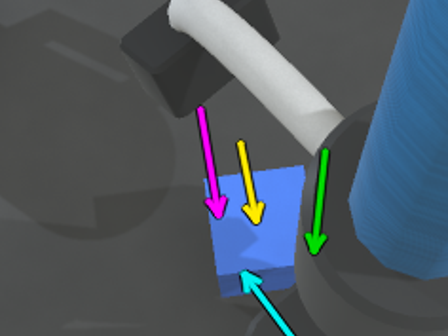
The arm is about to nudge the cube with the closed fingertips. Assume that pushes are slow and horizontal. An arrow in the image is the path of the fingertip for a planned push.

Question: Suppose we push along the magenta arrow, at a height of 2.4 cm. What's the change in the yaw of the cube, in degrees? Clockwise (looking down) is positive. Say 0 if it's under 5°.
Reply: -32
